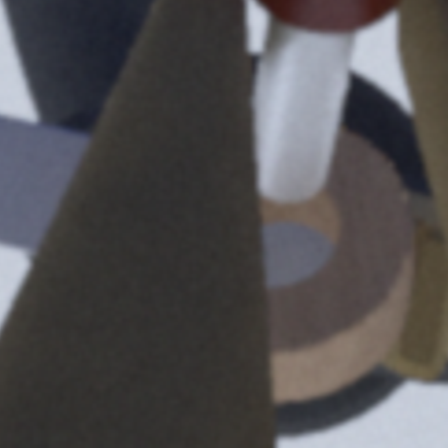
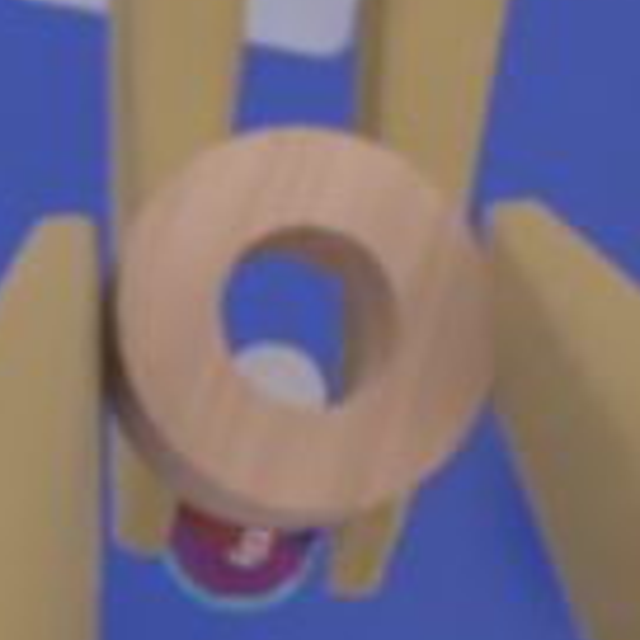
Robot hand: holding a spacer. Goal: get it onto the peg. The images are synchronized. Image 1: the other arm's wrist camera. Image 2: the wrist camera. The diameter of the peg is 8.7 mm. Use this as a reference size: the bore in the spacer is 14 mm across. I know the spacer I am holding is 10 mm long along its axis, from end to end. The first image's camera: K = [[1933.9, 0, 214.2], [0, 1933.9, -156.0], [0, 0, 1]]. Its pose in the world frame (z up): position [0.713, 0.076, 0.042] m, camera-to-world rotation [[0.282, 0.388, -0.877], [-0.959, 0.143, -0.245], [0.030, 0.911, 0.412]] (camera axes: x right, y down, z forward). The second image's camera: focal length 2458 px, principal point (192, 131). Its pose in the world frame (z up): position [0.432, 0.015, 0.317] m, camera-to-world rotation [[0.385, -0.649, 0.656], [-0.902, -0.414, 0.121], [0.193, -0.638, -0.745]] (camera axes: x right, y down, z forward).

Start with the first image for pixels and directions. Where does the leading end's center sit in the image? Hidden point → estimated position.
(274, 227)
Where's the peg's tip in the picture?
(285, 167)
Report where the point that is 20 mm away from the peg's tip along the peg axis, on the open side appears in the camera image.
(265, 269)
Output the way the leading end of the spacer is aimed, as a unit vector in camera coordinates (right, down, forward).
[-0.11, -0.67, -0.73]
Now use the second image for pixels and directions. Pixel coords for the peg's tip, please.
(271, 396)
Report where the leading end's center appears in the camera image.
(277, 343)
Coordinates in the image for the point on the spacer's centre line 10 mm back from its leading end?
(309, 316)
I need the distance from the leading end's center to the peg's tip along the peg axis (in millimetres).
8.0 mm
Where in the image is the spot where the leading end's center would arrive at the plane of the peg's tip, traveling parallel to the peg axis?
(271, 368)
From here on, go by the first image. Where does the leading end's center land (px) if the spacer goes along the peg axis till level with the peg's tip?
(282, 185)
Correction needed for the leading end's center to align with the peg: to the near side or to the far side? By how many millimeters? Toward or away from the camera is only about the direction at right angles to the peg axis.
far side, 2.3 mm
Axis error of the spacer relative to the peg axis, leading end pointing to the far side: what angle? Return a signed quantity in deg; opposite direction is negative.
-3.0
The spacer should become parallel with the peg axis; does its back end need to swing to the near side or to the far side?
near side
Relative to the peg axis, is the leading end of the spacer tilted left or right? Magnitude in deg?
left, 10.4 deg
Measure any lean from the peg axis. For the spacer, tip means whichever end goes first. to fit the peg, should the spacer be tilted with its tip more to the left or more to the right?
right
